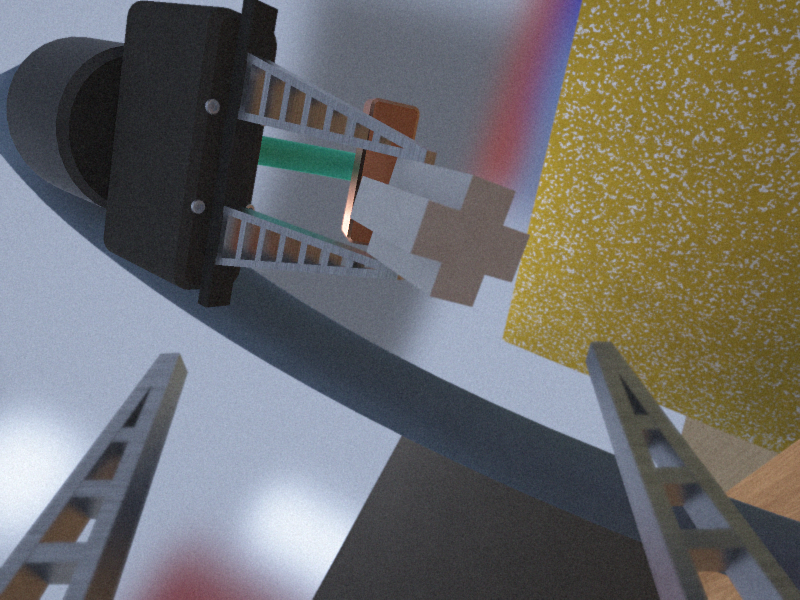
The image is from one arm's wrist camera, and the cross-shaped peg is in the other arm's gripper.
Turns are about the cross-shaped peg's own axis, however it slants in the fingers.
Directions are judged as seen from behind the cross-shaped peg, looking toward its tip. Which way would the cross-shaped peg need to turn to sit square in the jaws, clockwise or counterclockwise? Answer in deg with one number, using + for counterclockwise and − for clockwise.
-6

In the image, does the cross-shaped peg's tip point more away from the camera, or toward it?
toward
